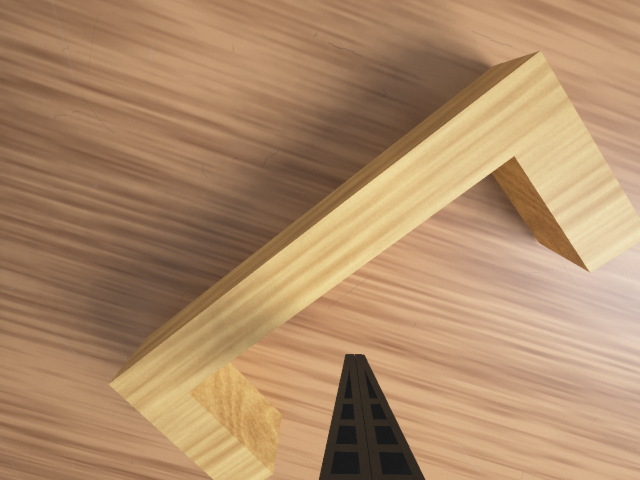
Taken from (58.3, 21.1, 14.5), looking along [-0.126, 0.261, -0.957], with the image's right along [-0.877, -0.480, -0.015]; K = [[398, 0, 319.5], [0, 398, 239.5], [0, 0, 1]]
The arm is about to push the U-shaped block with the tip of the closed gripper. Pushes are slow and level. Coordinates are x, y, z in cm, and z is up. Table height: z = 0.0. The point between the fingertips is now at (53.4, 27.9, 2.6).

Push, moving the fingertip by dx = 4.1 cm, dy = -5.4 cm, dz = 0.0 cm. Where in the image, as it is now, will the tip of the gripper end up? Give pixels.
(325, 174)

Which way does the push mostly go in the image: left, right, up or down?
up

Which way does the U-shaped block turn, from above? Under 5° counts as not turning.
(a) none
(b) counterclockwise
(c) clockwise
a

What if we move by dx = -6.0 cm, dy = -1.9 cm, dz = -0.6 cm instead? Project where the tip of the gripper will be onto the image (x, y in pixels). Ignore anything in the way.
(520, 389)

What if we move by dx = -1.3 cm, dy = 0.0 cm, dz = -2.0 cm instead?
(380, 353)

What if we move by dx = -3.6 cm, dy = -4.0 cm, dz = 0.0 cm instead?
(507, 325)

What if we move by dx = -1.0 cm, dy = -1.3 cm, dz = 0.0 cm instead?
(399, 352)
